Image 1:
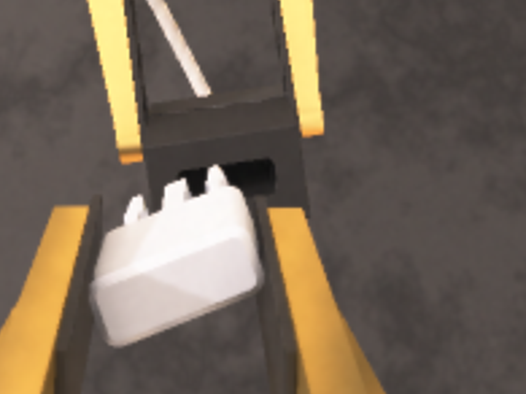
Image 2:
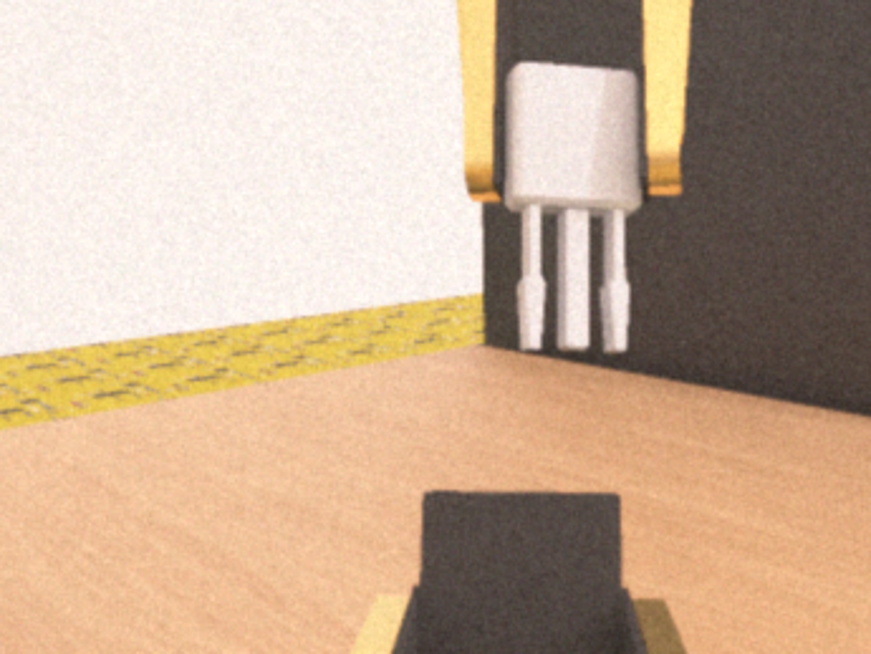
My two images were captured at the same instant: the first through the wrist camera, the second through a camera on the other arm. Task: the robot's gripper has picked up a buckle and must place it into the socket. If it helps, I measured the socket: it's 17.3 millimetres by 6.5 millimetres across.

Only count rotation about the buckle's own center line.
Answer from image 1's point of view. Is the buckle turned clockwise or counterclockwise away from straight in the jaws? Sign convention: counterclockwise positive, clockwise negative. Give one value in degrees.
22
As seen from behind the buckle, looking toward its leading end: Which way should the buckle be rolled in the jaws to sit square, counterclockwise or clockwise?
Clockwise
